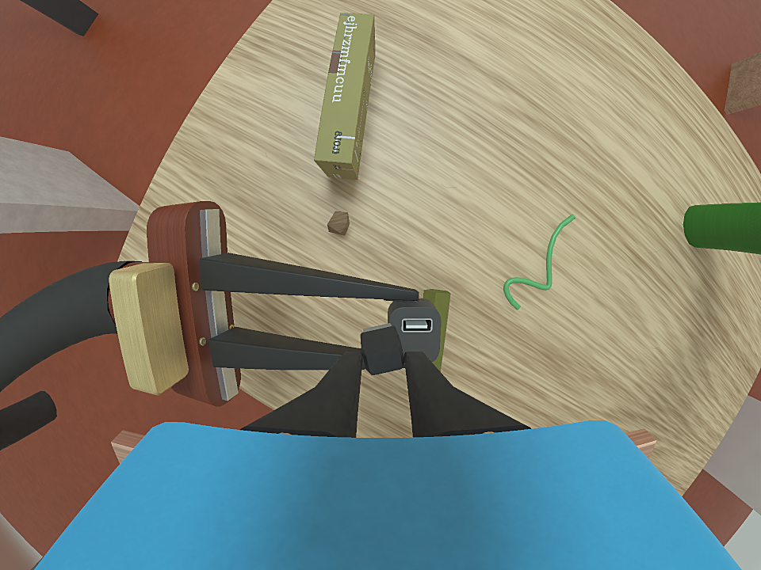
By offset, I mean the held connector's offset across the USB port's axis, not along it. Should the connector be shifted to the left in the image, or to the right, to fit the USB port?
It should be shifted to the right.

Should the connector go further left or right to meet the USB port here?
right

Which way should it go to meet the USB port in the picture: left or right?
Right

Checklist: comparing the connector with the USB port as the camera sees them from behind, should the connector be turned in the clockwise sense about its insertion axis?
Yes

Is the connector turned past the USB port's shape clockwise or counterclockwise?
counterclockwise

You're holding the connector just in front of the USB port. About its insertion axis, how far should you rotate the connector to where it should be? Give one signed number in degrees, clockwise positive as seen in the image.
+12°

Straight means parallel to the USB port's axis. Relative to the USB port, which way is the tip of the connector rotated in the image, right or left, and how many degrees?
Left, 4 degrees

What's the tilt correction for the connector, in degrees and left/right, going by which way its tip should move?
4° right

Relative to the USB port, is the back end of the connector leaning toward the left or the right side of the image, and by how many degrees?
Toward the right side, 4 degrees

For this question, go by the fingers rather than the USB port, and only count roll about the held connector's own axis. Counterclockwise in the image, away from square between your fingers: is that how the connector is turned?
Yes
